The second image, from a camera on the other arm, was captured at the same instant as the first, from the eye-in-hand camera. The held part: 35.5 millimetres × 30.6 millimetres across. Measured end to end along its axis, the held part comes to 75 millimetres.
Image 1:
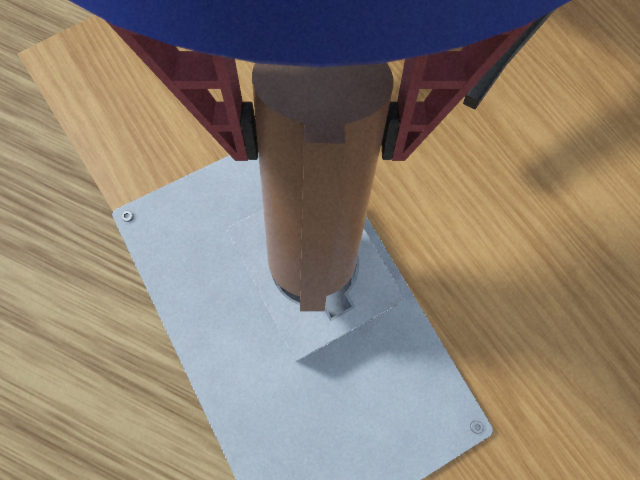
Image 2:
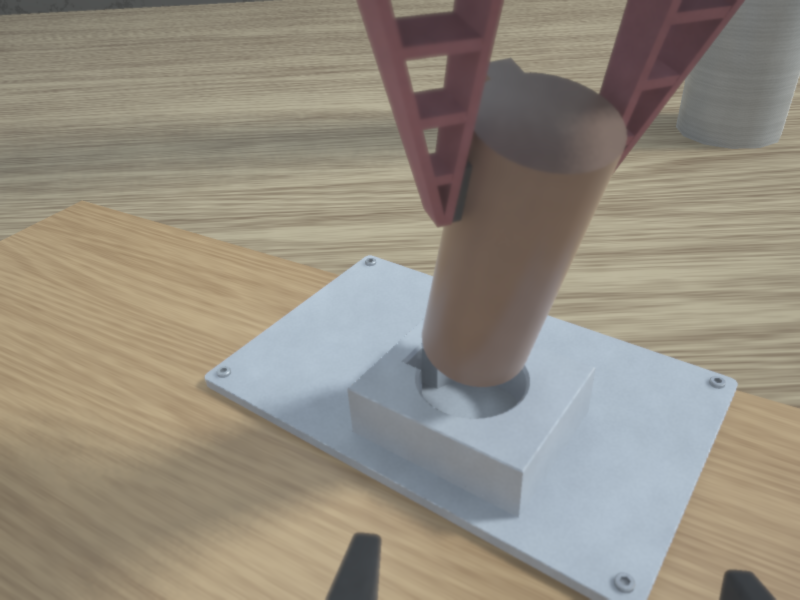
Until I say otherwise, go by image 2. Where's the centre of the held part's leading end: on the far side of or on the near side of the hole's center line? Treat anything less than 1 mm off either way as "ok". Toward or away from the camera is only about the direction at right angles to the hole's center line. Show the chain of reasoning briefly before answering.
Tip at [475, 339], hole at [472, 377]
Gap along the axis ≈ 12.9 mm
Pushed straight in, it lands at [474, 373]
Its miss has a component of 3.5 px to the far side
Scale that way ≈ 2.3 px/mm
Offset = 3.5 / 2.3 = 1.5 mm
So: Far side

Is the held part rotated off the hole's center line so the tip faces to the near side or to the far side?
Far side

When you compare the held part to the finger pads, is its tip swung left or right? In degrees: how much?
Right, 3°

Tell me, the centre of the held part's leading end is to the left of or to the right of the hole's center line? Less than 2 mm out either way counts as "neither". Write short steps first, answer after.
Tip at [475, 339], hole at [472, 377]
Gap along the axis ≈ 12.9 mm
Pushed straight in, it lands at [474, 373]
Its miss has a component of 2.5 px right
Scale that way ≈ 3.45 px/mm
Offset = 2.5 / 3.45 = 0.7 mm
So: neither

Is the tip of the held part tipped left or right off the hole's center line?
Left

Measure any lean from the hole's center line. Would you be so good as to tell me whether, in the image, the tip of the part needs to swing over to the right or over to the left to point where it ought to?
It needs to swing 10° over to the right.

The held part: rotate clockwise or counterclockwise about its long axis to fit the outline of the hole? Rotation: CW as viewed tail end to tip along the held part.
Counterclockwise

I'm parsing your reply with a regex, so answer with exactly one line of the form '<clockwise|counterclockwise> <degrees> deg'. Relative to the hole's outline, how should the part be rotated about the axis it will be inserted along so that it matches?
counterclockwise 29 deg
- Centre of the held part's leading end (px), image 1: [312, 258]
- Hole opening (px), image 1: [314, 263]
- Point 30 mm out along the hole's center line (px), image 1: [318, 243]
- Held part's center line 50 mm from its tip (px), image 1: [318, 157]
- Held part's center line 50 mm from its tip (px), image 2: [516, 213]
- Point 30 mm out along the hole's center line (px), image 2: [473, 292]
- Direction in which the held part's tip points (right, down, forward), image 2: [-0.09, 0.60, 0.79]
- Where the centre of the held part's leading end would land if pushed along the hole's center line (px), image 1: [311, 265]

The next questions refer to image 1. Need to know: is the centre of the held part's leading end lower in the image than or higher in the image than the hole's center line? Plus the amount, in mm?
Lower, 0.9 mm

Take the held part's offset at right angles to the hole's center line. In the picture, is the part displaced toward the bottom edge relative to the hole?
Yes

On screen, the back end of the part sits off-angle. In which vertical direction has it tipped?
Up

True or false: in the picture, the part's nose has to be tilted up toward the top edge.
True
